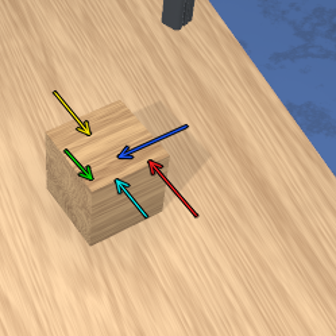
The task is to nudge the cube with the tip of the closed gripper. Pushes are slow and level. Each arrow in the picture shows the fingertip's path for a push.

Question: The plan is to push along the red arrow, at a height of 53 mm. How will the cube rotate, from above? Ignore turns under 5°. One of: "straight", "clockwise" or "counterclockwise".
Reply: counterclockwise
